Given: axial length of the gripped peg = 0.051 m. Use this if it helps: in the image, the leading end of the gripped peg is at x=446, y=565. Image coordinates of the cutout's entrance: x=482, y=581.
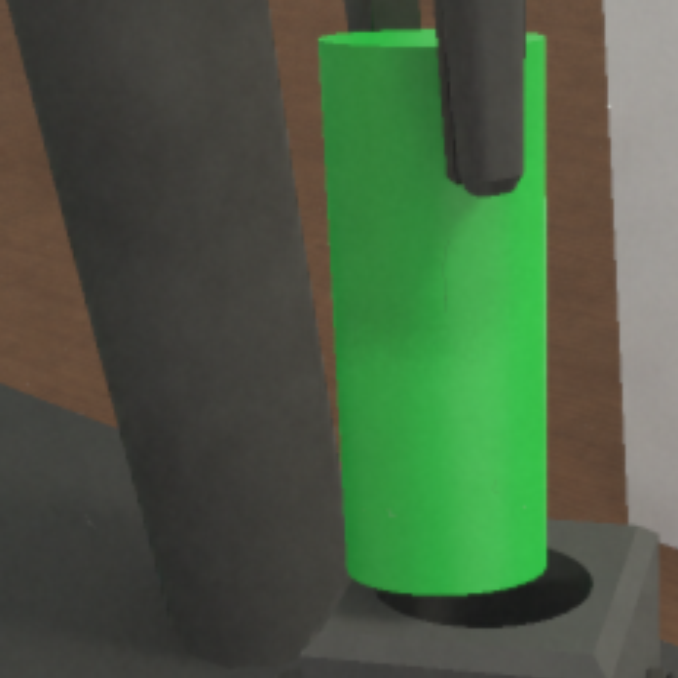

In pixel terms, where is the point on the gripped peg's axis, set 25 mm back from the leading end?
x=439, y=321

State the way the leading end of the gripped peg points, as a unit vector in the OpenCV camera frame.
[0.00, 0.92, 0.40]

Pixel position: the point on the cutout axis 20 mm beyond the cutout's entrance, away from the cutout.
x=469, y=401

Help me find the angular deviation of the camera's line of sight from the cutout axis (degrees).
59

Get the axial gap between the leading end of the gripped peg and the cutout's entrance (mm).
2.2

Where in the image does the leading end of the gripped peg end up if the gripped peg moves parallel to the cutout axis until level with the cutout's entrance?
x=448, y=583

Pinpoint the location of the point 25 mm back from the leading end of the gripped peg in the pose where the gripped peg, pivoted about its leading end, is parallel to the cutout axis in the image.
x=427, y=333

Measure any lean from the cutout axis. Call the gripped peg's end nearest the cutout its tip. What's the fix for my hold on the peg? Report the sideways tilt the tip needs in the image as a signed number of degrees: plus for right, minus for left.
3°

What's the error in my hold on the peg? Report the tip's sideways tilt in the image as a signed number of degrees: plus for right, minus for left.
-3°

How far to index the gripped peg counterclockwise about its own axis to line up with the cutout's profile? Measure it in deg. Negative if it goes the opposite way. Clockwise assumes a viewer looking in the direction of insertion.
-14

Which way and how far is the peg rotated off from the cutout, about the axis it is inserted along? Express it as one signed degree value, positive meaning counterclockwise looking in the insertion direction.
+14°

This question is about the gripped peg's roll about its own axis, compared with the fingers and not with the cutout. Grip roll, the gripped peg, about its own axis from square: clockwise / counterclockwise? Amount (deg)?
23° clockwise

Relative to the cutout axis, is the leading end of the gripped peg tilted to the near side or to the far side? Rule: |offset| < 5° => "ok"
near side

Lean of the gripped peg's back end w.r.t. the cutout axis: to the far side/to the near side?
far side

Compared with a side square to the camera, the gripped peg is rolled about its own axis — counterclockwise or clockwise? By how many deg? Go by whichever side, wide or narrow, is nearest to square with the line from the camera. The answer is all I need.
2° clockwise
